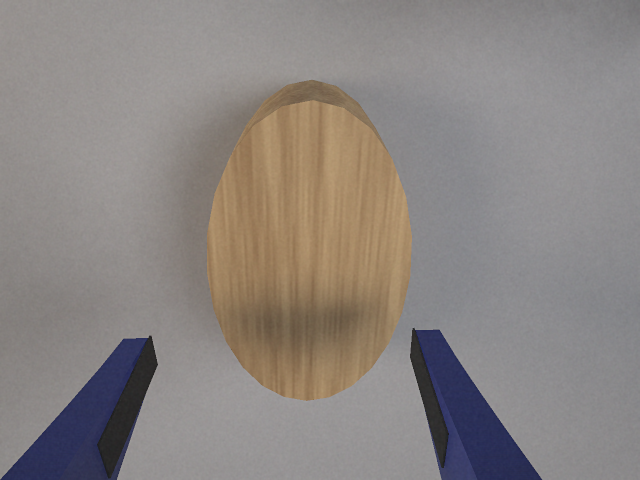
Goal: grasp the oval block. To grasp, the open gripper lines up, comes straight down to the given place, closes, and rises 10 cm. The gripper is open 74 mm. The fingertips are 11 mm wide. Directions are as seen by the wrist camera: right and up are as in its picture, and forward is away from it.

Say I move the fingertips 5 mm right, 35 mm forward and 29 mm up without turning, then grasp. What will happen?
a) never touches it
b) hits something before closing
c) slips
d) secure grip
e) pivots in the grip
d

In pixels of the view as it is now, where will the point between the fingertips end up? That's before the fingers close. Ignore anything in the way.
[305, 244]

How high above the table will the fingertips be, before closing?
16 mm
